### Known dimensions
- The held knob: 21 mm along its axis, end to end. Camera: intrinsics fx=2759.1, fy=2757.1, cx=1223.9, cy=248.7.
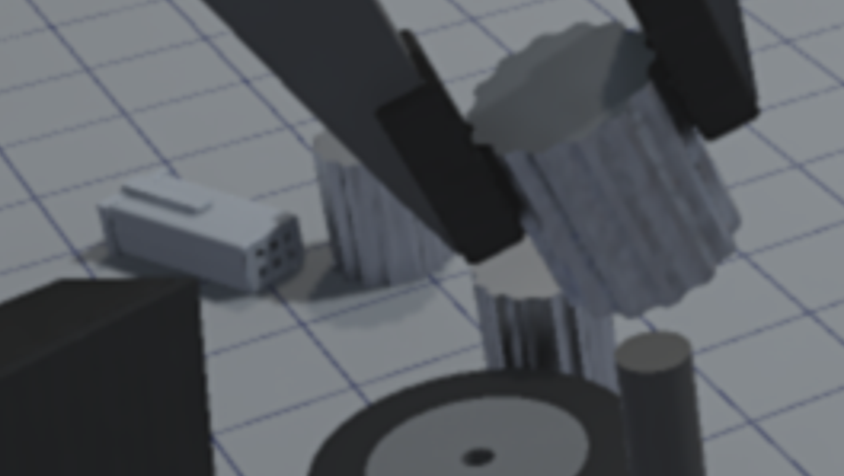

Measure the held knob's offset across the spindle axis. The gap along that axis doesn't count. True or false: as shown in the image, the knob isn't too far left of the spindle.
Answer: True
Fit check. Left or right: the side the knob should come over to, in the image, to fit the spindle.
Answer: Left
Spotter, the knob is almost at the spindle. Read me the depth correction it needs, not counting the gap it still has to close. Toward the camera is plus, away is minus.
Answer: -5.7 mm
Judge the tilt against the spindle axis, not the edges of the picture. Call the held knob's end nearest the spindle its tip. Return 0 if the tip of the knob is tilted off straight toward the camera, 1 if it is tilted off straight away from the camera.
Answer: 1
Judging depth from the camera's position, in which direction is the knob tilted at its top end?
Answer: Toward the camera's position
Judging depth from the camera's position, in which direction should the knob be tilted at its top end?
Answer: Away from the camera's position
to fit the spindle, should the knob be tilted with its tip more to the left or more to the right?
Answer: left
